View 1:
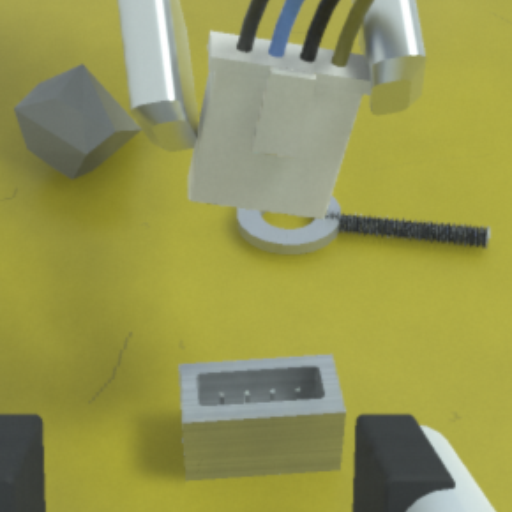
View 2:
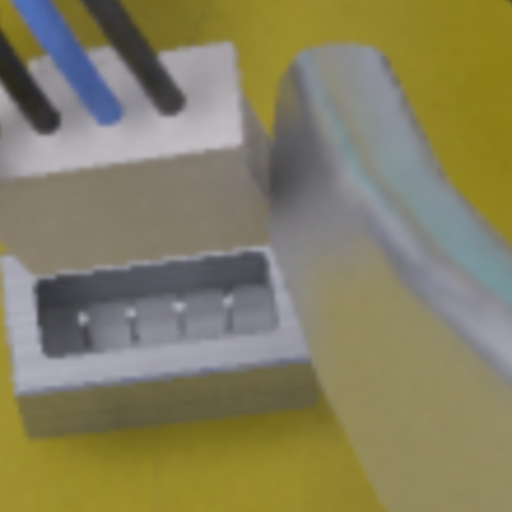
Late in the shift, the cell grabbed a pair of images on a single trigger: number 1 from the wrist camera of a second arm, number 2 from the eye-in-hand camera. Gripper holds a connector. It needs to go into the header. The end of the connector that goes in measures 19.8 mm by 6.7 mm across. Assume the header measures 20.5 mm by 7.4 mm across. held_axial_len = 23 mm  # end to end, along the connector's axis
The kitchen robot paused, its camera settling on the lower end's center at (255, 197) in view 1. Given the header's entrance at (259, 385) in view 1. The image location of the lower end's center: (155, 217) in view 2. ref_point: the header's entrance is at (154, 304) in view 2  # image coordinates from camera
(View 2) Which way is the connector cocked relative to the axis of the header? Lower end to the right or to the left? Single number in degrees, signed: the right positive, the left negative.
11.4
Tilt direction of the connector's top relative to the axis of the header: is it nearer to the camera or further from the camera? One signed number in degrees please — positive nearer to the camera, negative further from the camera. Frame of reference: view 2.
1.1
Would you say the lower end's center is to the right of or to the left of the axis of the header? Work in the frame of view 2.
right
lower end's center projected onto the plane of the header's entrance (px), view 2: (168, 352)
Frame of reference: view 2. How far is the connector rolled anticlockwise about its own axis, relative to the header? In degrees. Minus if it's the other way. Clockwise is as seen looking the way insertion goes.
-3.3
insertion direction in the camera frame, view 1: [0.03, 0.75, 0.66]
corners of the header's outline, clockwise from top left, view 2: (31, 278), (266, 249), (281, 331), (42, 359)
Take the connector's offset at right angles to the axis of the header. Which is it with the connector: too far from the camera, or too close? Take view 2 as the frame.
Too close to the camera, 4.4 mm.
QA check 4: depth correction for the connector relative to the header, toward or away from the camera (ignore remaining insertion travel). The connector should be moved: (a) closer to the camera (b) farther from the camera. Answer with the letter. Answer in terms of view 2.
b
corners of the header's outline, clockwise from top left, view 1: (196, 373), (318, 365), (325, 398), (198, 406)
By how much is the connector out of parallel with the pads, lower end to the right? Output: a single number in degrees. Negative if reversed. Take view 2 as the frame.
21.8
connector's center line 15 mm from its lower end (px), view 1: (278, 107)
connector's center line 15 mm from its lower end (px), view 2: (105, 153)
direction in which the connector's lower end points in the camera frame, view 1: [-0.17, 0.76, 0.63]
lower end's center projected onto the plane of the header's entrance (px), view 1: (254, 366)
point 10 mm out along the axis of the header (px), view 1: (260, 341)
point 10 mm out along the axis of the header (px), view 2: (151, 267)
